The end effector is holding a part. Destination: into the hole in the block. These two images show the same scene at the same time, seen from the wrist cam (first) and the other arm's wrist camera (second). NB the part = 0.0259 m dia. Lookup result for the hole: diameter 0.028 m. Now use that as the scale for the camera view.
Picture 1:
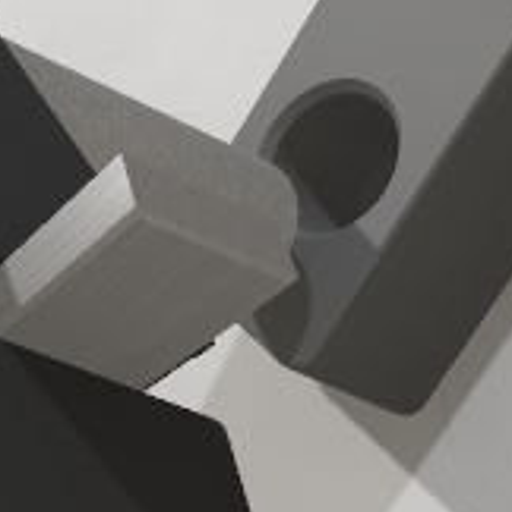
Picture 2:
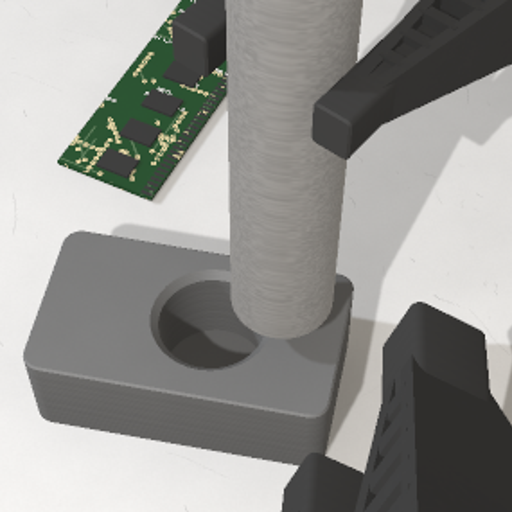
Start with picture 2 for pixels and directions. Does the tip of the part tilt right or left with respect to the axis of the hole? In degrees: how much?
1° left
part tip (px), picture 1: (239, 227)
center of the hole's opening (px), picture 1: (321, 157)
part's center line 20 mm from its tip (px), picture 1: (151, 188)
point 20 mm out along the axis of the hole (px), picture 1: (238, 116)
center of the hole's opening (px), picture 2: (211, 318)
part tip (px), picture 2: (282, 296)
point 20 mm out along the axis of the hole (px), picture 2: (208, 271)
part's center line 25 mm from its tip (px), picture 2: (284, 233)
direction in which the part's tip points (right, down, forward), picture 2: [-0.05, 0.50, 0.86]
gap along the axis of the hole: 10 mm
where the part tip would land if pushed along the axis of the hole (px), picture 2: (281, 319)
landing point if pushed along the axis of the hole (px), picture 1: (282, 246)
